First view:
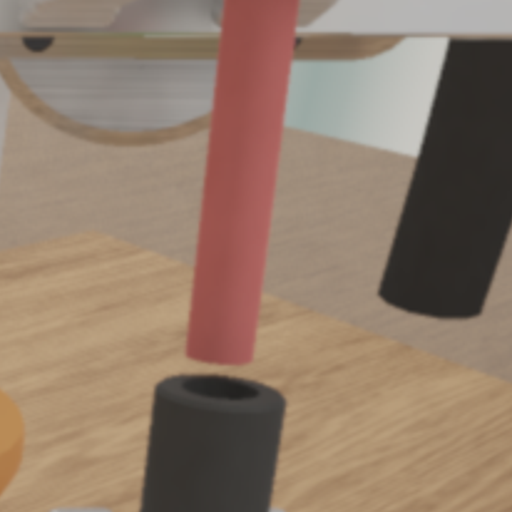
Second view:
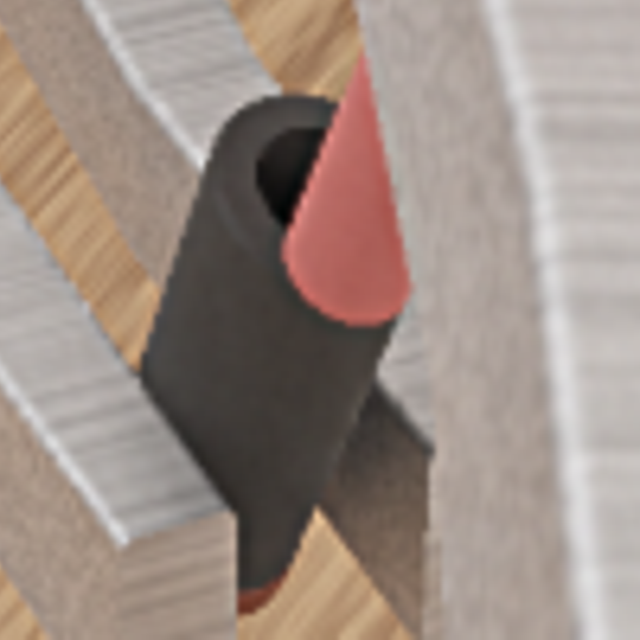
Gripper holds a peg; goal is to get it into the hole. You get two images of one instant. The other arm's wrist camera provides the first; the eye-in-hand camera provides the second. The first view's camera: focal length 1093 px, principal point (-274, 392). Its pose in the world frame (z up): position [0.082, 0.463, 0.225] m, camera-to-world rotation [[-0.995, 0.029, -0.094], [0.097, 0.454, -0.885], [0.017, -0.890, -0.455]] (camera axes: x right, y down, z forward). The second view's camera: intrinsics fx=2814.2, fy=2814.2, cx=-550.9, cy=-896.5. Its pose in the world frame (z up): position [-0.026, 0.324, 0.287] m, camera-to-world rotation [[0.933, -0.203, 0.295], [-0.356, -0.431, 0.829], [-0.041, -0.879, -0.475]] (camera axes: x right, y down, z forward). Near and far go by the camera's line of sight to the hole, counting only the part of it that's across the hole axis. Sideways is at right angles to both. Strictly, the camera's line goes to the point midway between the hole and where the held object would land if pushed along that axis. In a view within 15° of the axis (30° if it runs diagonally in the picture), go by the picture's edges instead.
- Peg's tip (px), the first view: (218, 357)
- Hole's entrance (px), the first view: (219, 388)
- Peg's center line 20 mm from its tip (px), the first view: (248, 104)
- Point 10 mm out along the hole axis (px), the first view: (237, 262)
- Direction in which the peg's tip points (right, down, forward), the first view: [0.01, 0.96, 0.29]
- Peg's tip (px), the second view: (348, 264)
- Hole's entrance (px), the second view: (322, 186)
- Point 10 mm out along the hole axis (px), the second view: (374, 51)
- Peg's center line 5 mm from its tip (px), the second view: (376, 198)
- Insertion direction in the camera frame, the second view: [-0.02, 0.79, 0.61]
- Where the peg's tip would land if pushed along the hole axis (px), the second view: (340, 283)
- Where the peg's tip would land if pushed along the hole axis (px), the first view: (216, 374)
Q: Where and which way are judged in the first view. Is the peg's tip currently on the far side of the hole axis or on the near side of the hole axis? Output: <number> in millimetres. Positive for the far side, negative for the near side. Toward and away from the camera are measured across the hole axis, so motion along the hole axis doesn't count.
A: 4
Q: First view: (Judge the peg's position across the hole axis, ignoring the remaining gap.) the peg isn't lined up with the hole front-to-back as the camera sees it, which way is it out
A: back, away from the camera
